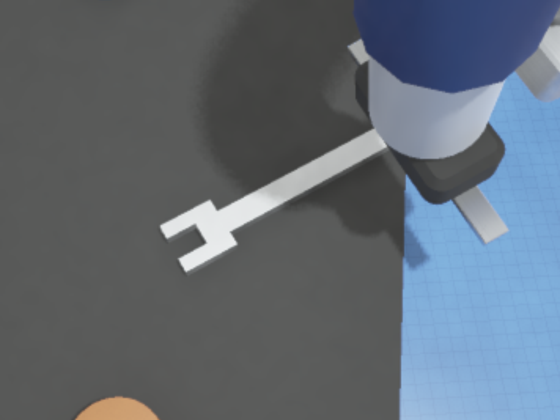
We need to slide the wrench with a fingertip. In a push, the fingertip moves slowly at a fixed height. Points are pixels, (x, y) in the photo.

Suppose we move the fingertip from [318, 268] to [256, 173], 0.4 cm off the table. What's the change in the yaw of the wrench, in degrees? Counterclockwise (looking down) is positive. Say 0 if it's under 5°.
-19
